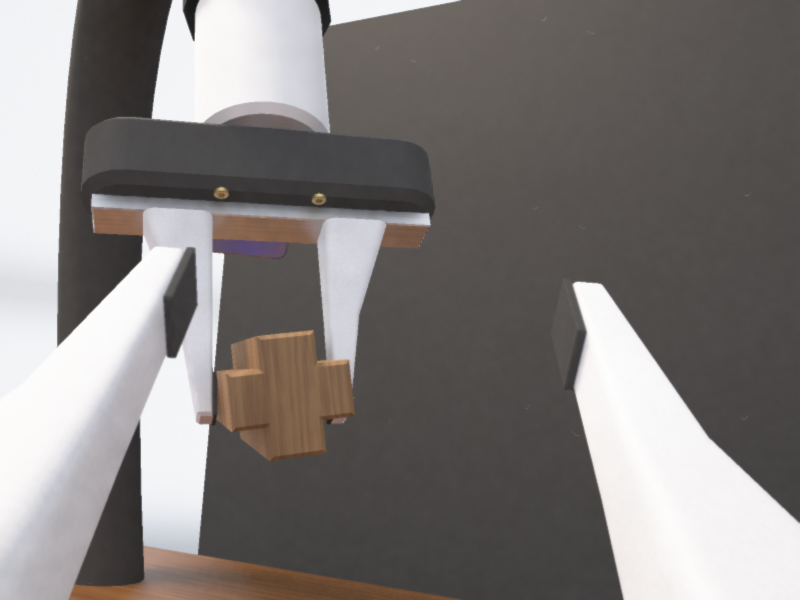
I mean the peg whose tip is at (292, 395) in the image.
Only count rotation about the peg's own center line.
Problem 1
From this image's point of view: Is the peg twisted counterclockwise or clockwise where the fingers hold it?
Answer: counterclockwise
